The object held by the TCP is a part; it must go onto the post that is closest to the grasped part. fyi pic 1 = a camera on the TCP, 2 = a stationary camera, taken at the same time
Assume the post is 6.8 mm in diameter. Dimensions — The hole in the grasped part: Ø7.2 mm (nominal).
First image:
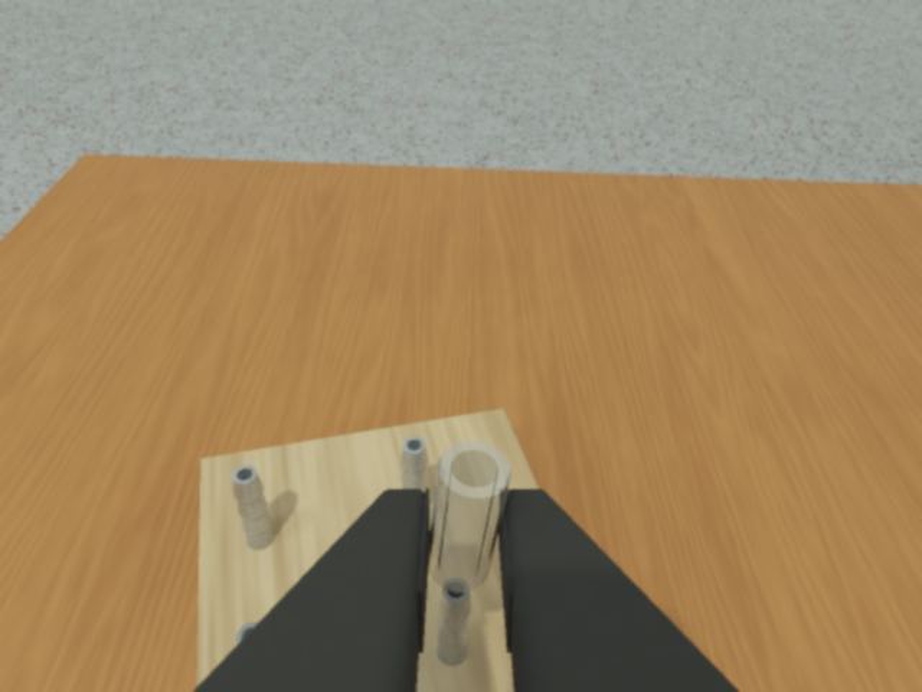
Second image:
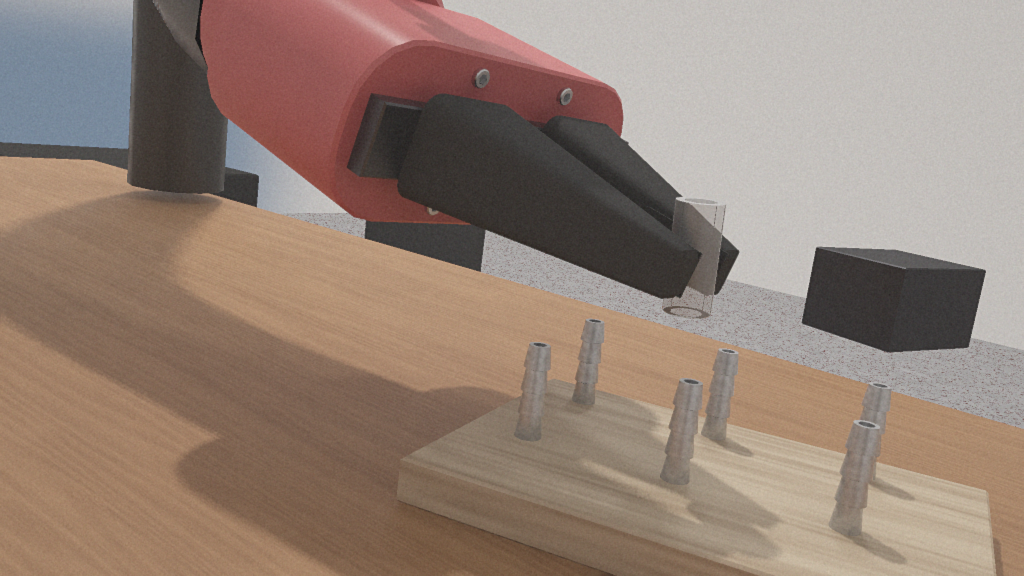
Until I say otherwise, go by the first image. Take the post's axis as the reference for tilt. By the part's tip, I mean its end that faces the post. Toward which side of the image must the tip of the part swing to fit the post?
Right
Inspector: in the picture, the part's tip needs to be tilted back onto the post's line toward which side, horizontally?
Right
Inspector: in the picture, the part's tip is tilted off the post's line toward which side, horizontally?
Left
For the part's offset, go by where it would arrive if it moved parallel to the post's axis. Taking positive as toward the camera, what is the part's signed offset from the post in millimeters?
+4.2 mm
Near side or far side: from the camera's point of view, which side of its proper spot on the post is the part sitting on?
Near side
